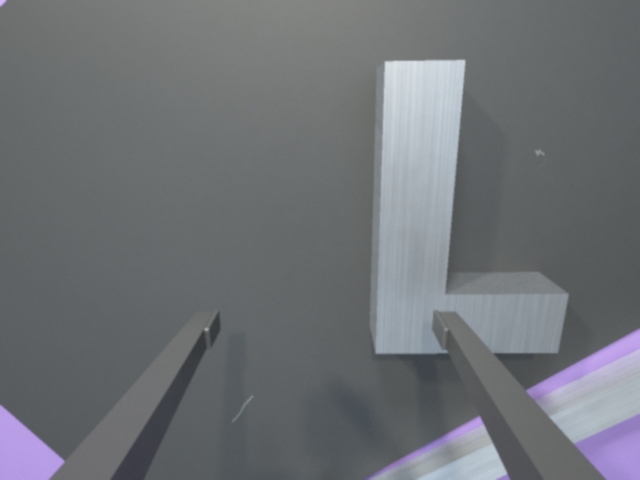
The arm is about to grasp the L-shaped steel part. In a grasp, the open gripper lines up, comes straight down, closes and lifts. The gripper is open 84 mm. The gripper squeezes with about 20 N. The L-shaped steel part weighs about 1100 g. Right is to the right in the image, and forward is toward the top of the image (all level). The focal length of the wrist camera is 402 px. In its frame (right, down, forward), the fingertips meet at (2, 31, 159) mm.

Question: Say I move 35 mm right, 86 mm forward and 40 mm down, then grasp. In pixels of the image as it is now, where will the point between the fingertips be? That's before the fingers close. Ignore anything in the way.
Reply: (409, 92)

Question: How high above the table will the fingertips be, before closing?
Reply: 6 mm

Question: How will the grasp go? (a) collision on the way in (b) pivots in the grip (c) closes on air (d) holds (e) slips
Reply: b

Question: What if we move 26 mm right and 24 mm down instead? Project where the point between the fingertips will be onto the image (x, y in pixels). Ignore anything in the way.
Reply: (384, 293)
